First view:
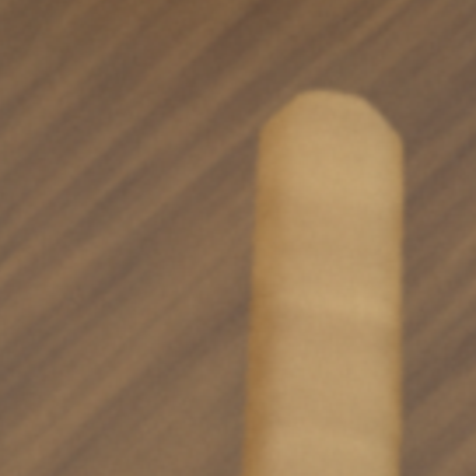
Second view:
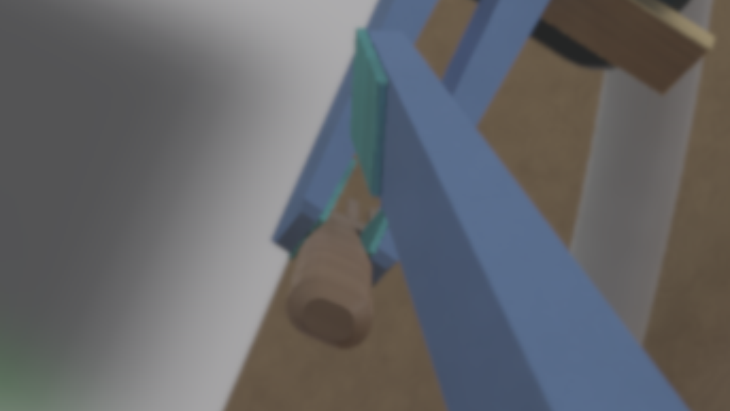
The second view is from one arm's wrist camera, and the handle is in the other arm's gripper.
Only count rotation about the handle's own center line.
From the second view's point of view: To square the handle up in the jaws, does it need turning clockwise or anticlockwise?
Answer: Clockwise
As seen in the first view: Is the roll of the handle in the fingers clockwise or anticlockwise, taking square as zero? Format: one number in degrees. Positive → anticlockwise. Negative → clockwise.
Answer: -11
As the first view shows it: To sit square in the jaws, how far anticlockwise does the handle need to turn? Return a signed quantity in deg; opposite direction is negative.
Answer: 11
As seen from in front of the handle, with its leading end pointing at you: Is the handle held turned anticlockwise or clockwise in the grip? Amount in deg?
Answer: Anticlockwise, 11°
